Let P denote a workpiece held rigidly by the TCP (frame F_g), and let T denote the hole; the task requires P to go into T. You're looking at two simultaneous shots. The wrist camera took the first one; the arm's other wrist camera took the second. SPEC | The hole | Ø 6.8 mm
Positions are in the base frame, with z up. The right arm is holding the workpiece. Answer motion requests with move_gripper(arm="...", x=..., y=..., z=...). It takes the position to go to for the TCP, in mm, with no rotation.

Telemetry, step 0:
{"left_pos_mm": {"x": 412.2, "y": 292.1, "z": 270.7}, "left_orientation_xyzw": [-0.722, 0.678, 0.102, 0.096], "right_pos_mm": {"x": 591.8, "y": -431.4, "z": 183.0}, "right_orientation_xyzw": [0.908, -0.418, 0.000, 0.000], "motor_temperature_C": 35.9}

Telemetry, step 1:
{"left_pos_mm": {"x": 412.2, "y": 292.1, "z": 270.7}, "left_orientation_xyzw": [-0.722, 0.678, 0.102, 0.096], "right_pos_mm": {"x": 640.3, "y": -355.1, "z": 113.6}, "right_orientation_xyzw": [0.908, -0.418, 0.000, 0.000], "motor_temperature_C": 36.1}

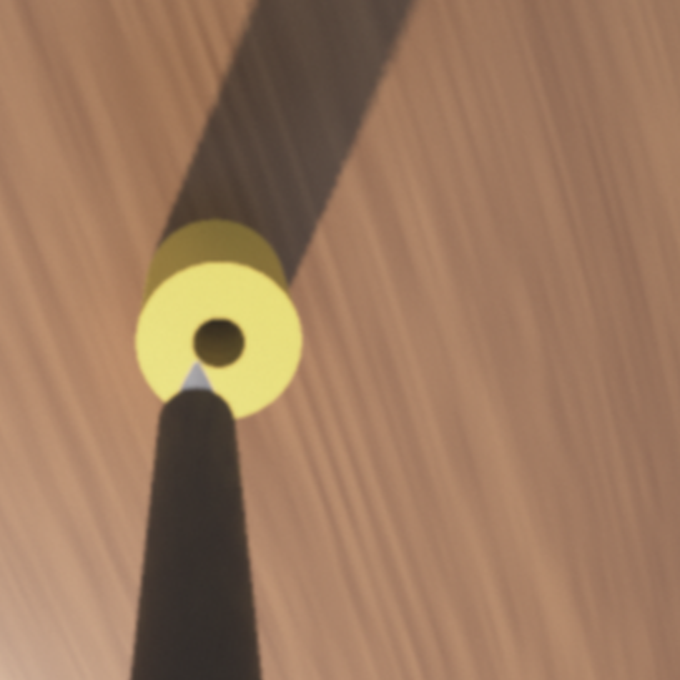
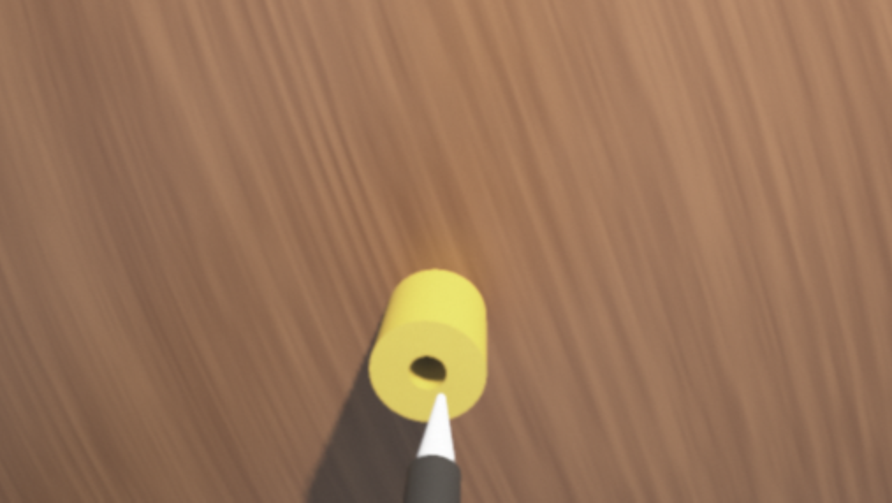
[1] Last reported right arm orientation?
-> [0.908, -0.418, 0.000, 0.000]

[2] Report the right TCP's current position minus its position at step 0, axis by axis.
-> {"x": 48.5, "y": 76.3, "z": -69.4}

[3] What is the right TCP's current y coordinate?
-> -355.1
